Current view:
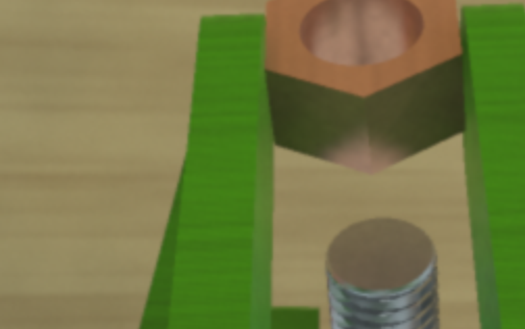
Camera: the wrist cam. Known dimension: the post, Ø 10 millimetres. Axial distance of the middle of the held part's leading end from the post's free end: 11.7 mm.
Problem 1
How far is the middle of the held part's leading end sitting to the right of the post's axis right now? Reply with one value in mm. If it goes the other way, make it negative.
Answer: -0.2

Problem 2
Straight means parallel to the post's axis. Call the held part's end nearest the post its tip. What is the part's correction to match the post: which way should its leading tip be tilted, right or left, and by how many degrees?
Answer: Left, 2 degrees

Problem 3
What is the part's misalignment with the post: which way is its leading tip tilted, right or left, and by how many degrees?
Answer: Right, 2 degrees

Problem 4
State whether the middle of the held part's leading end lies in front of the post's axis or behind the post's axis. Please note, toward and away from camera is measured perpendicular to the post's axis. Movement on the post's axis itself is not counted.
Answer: behind
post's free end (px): (380, 253)
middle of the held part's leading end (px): (369, 105)
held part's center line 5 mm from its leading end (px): (364, 60)
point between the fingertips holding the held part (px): (364, 51)
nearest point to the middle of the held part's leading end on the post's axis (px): (374, 150)
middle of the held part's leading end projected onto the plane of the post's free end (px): (375, 207)
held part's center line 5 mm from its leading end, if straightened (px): (366, 59)
